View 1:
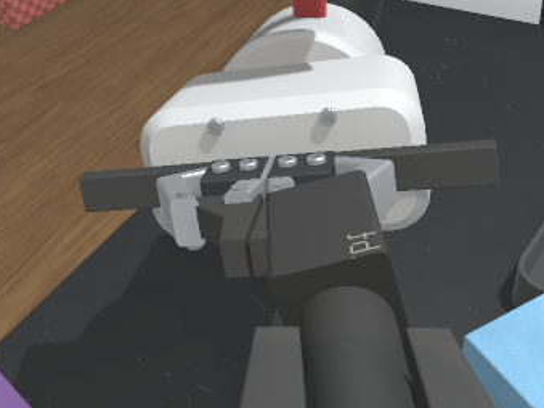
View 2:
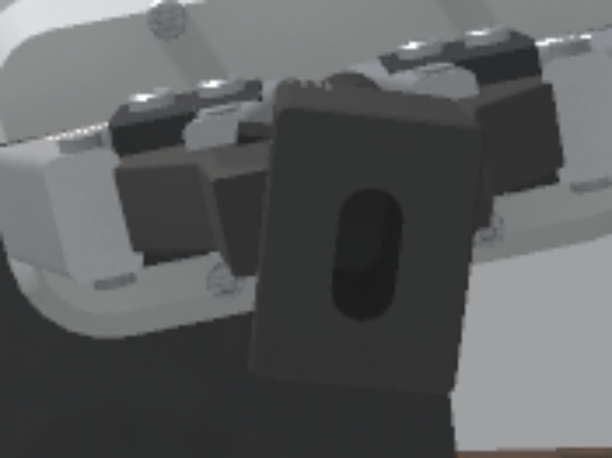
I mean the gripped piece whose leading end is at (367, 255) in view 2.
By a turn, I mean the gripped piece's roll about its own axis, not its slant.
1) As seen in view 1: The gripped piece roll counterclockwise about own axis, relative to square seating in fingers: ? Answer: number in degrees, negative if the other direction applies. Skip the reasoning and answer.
18

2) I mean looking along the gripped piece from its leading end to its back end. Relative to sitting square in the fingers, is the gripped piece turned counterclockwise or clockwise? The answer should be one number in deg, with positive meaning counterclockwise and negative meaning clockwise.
-18

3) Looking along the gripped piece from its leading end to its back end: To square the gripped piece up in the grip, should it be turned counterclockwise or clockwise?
Counterclockwise
